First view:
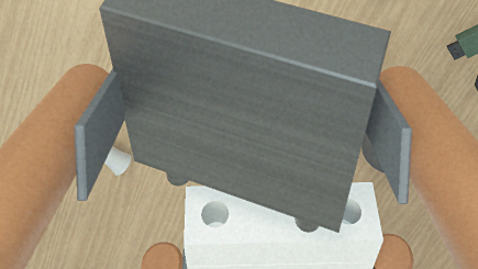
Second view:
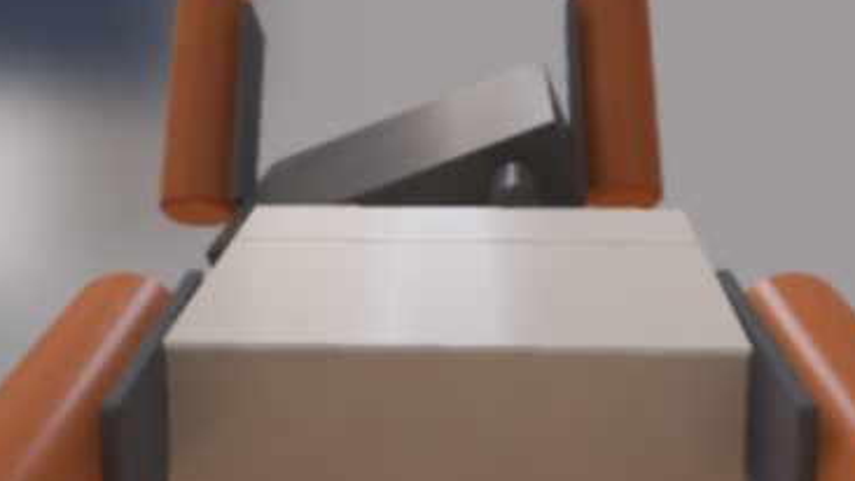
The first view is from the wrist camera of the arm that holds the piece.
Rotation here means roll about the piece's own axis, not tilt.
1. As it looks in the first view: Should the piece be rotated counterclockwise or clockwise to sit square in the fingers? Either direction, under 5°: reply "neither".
Counterclockwise

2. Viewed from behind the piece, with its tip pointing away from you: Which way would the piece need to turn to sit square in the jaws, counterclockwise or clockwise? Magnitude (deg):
Counterclockwise, 20°

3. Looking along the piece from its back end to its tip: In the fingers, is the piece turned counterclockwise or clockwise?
Clockwise
